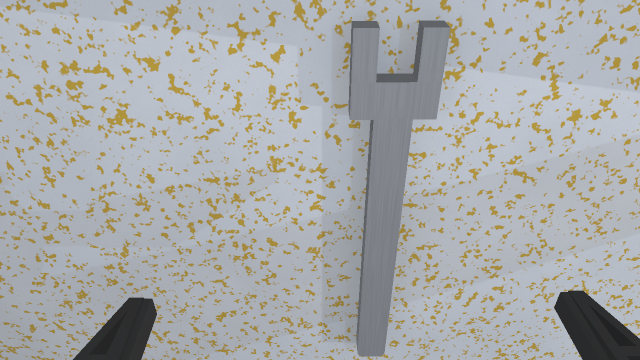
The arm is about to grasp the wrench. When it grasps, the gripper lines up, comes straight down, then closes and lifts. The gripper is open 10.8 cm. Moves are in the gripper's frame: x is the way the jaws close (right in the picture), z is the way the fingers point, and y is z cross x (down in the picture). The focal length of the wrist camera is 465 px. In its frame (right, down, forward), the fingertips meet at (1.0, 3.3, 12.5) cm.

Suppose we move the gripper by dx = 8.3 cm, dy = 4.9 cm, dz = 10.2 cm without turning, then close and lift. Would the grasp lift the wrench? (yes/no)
no

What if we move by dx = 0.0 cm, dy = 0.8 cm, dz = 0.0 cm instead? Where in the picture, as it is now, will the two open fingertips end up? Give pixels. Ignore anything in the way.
(161, 324) and (548, 318)

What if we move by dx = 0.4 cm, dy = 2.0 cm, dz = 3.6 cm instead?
(207, 263) and (508, 258)

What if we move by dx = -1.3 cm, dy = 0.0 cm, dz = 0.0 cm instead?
(105, 306) and (507, 299)

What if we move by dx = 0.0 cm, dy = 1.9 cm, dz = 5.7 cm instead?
(205, 225) and (480, 221)

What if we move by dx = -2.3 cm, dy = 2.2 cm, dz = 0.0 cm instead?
(92, 356) and (458, 350)

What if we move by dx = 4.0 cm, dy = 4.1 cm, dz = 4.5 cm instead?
(308, 286) and (577, 282)
